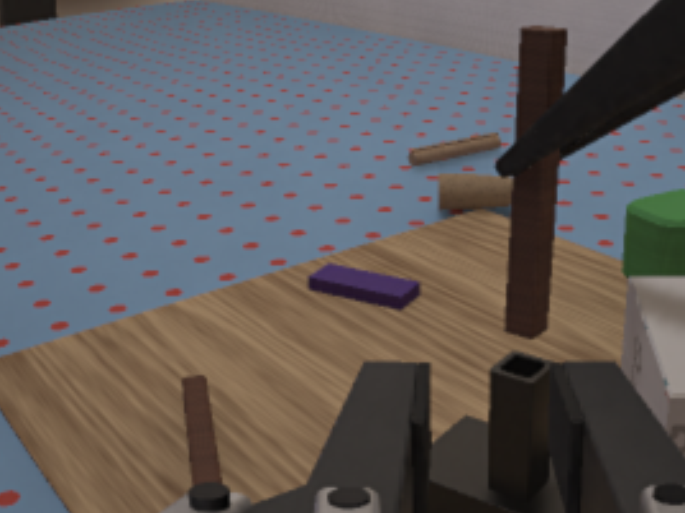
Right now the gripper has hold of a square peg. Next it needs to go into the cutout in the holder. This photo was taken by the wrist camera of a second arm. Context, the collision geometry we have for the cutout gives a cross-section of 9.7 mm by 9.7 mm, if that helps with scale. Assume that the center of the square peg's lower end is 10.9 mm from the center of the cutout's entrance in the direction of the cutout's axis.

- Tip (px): (525, 330)
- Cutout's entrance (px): (522, 366)
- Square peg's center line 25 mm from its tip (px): (531, 239)
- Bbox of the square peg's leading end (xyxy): [501, 320, 549, 340]
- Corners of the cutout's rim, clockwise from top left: (497, 368), (515, 354), (547, 363), (529, 378)
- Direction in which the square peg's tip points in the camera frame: [-0.04, 0.95, 0.31]
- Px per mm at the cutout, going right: 3.8
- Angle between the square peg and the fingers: 49°
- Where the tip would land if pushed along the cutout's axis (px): (524, 366)
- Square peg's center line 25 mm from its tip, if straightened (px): (528, 241)
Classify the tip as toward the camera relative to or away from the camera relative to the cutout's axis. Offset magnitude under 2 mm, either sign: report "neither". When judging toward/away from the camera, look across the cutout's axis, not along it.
neither
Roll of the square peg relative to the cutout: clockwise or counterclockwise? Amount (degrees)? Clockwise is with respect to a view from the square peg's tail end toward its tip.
Unclear from this view: probably between 7° clockwise and 27° counterclockwise. I'd look again from closer, or from another side.
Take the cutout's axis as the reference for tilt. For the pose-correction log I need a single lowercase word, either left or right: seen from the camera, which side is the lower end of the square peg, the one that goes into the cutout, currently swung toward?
left
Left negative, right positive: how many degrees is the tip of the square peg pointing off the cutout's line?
-2°
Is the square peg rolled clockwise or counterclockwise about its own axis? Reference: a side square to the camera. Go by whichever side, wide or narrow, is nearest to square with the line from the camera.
Clockwise
